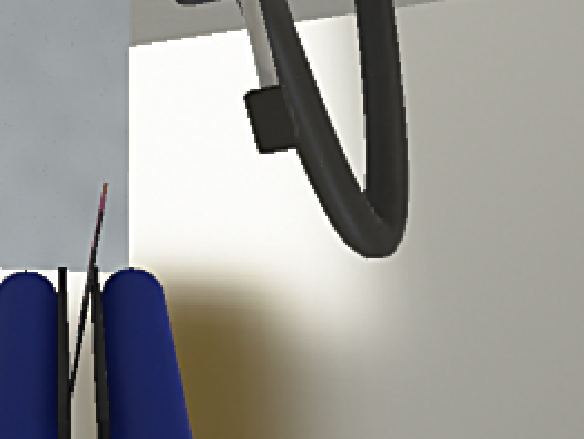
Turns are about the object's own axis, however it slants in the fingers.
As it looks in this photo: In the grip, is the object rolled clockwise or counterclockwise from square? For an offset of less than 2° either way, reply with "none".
clockwise

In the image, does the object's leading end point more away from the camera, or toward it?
away
